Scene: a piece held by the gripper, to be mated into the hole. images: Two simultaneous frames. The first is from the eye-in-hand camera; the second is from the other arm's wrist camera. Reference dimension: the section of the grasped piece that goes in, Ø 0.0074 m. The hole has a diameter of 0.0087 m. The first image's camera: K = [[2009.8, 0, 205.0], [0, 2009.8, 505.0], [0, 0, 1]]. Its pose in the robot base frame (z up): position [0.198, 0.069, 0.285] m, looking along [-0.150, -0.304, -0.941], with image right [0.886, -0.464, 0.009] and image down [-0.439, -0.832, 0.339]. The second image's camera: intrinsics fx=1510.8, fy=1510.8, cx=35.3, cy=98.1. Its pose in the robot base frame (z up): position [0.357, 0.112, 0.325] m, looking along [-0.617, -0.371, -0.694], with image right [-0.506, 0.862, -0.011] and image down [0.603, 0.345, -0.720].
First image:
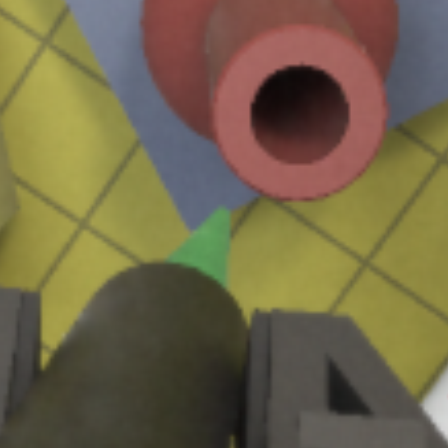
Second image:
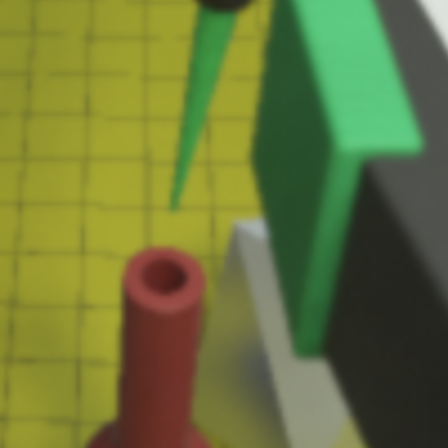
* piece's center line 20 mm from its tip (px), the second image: [189, 134]
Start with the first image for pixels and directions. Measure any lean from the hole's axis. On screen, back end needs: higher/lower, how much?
Lower, 3°
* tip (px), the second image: [172, 210]
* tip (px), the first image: [221, 216]
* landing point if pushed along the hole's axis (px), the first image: [220, 200]
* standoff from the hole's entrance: 7.1 mm
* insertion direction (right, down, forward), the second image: [0.01, 0.72, 0.69]
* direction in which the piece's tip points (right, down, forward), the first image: [0.07, -0.29, 0.95]
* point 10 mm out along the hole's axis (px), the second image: [166, 240]
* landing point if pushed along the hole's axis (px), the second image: [170, 235]
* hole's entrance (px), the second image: [164, 276]
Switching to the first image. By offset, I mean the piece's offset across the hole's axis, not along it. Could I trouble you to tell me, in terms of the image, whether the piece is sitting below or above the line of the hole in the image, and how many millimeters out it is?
Below, 7.5 mm
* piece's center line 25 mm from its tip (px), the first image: [199, 267]
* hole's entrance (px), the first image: [299, 115]
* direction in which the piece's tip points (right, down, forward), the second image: [-0.09, 0.72, 0.69]
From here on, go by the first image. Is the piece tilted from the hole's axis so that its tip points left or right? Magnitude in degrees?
5 deg right
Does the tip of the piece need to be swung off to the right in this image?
No.
